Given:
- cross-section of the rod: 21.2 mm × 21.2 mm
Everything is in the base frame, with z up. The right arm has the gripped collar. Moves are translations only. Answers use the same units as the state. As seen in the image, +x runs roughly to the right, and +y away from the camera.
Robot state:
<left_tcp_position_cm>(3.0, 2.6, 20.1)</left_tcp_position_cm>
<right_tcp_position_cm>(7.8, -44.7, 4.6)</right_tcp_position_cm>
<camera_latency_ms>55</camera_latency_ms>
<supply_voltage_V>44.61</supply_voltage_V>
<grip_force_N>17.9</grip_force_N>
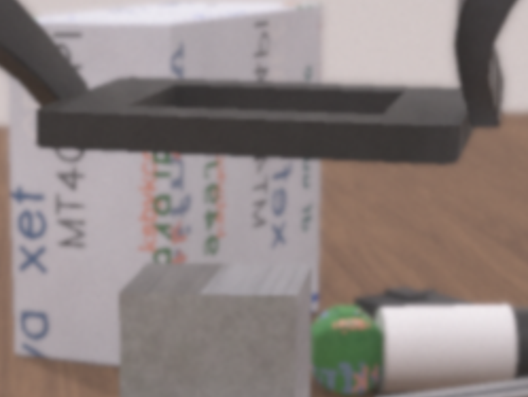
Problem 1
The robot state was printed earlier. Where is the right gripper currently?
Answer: (7.8, -44.7, 4.6)
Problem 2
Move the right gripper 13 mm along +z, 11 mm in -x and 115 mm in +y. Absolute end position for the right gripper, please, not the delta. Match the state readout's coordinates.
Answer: (6.7, -33.2, 5.9)
